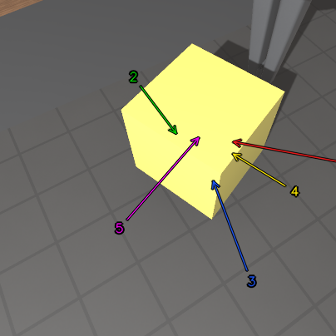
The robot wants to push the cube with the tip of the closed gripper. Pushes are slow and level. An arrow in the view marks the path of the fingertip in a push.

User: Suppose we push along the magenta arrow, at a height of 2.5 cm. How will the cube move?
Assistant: It slides along with almost no turn.
